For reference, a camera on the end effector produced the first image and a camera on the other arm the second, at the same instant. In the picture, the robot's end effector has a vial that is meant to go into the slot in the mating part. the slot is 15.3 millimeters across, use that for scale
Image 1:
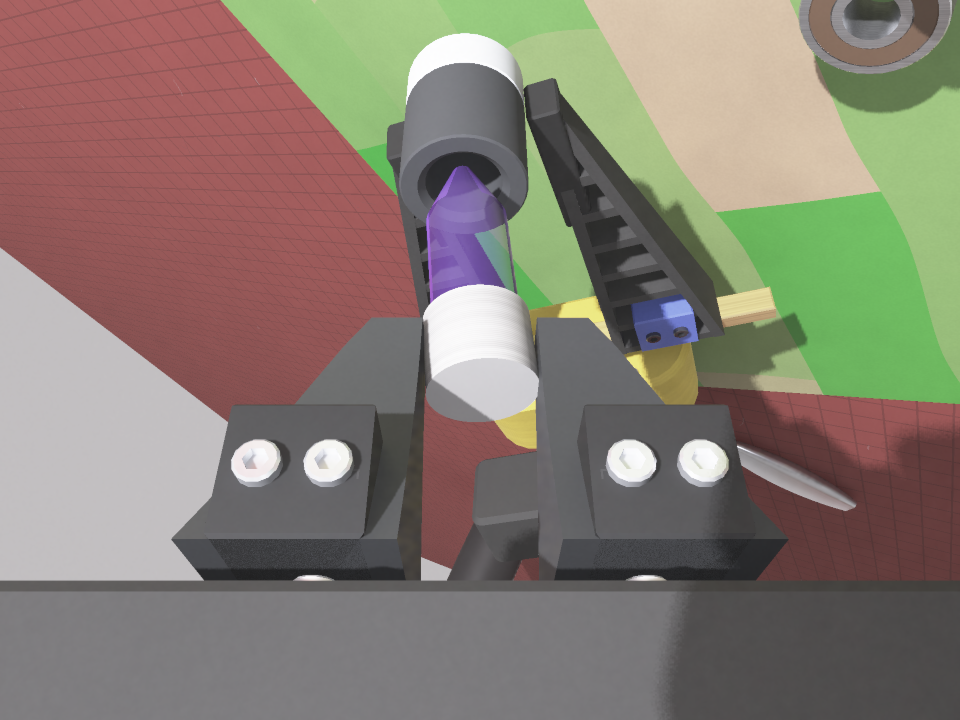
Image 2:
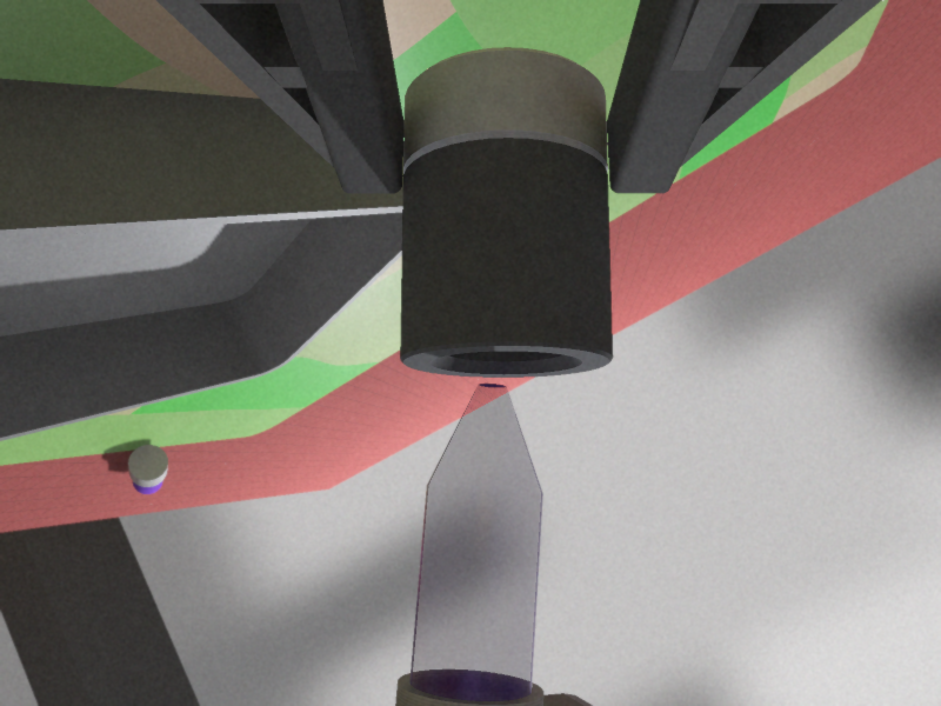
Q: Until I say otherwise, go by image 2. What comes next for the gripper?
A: Swing the vial's tail end 4° right, pivoting on its leading end. Move the vial 1.7 mm right and 5.3 mm towards the camera. Then guide it straight in.
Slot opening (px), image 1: [463, 188]
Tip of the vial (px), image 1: [462, 173]
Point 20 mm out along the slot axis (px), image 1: [462, 263]
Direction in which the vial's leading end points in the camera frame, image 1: [-0.08, -0.81, 0.59]
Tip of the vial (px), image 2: [492, 385]
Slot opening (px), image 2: [506, 363]
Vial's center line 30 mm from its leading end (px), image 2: [474, 633]
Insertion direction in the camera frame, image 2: [0.00, -0.99, 0.16]
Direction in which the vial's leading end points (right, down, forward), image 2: [0.07, -0.98, 0.18]
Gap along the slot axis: 2.0 mm
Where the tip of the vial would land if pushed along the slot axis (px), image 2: [492, 370]
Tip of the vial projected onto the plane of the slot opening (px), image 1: [462, 166]
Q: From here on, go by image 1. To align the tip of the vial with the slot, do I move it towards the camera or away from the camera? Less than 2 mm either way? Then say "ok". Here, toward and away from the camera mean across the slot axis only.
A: Away
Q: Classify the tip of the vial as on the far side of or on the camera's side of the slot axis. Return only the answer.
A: Camera's side
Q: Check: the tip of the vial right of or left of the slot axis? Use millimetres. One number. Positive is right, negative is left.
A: -0.4
